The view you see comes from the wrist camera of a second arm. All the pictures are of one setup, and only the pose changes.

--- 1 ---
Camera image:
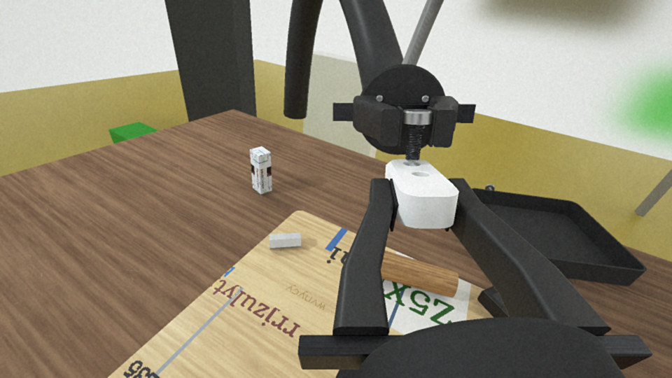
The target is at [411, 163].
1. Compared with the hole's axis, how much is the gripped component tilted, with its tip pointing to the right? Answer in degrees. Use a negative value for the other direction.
0

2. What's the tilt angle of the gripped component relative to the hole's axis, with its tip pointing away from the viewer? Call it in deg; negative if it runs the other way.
0
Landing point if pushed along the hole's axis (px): [411, 163]

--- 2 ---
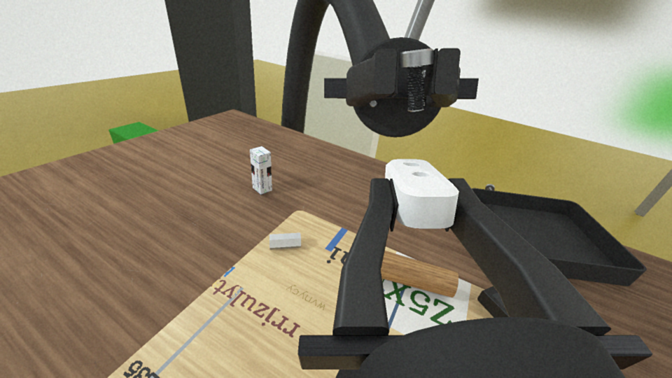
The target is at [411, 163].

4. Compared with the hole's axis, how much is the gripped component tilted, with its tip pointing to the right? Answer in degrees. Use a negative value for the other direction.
5

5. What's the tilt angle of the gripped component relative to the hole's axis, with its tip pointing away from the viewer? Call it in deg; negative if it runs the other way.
4
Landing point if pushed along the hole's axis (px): [409, 168]

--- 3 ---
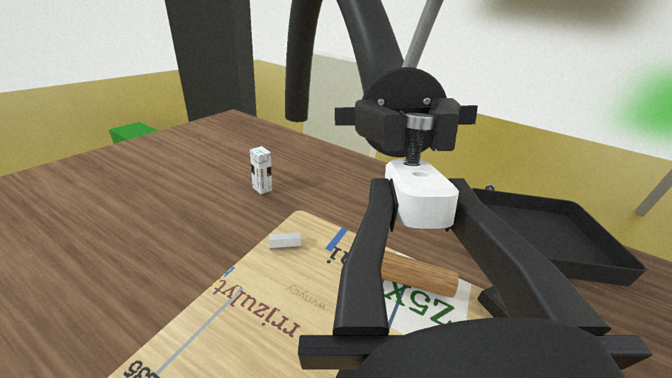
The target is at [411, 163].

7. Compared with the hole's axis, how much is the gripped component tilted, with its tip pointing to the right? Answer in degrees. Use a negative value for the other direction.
-4

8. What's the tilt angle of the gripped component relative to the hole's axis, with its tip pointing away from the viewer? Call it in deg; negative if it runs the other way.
0
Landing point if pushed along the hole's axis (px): [411, 163]

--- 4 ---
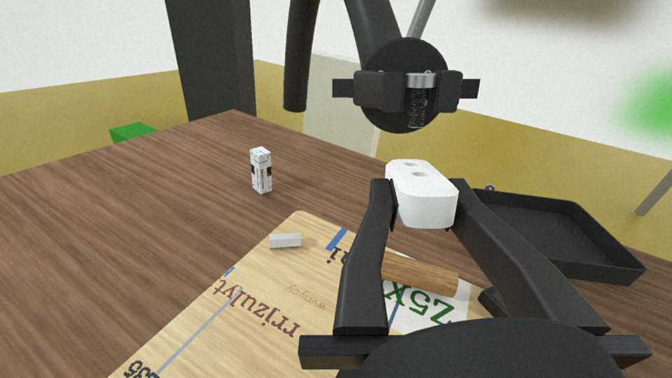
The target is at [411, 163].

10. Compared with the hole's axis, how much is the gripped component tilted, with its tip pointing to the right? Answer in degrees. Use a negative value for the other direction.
0

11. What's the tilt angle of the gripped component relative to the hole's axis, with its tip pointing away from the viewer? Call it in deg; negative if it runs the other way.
3
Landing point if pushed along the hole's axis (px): [411, 163]

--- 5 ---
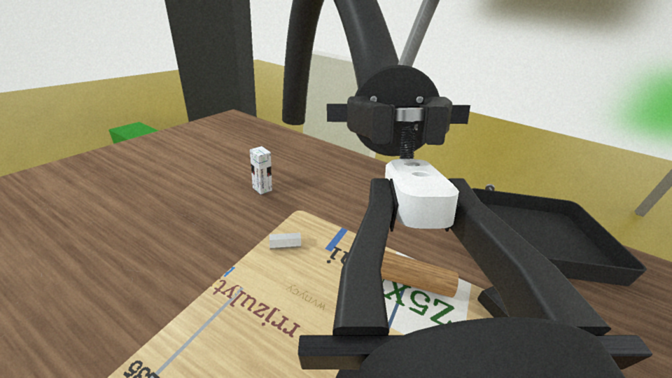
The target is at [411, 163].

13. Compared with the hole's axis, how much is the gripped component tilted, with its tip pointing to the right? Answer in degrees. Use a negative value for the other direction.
3

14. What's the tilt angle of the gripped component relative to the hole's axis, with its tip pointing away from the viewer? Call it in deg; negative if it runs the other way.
-6
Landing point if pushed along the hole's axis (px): [406, 165]

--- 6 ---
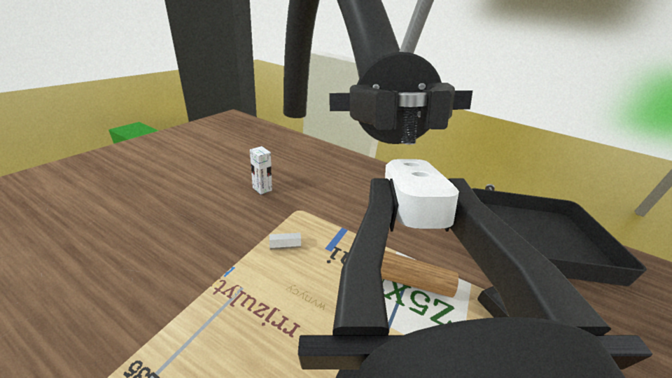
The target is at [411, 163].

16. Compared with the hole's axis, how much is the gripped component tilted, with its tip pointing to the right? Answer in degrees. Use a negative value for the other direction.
1
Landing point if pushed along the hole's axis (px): [406, 162]

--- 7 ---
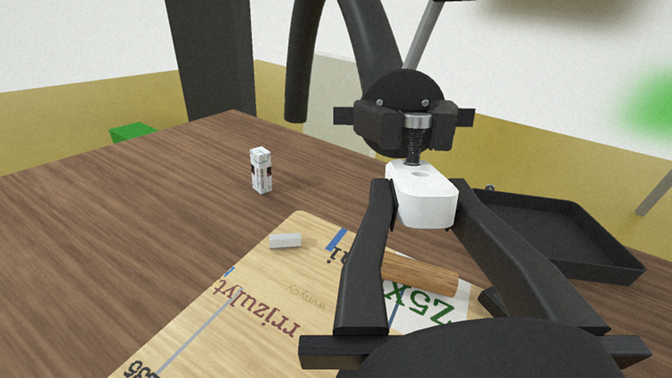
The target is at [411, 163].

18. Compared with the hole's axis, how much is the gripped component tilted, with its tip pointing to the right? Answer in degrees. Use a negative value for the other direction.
0

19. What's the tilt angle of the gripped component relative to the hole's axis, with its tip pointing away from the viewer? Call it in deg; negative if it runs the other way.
0
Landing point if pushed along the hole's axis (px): [412, 163]

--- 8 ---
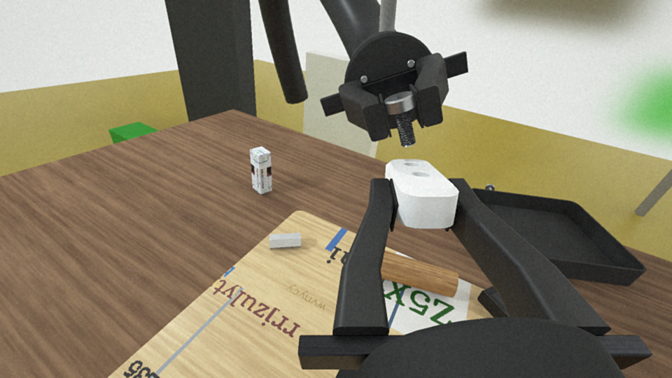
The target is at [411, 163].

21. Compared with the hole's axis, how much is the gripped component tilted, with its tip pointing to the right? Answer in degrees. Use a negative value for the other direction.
16

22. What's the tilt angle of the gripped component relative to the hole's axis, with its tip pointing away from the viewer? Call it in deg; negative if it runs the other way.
12
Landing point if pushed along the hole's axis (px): [406, 163]
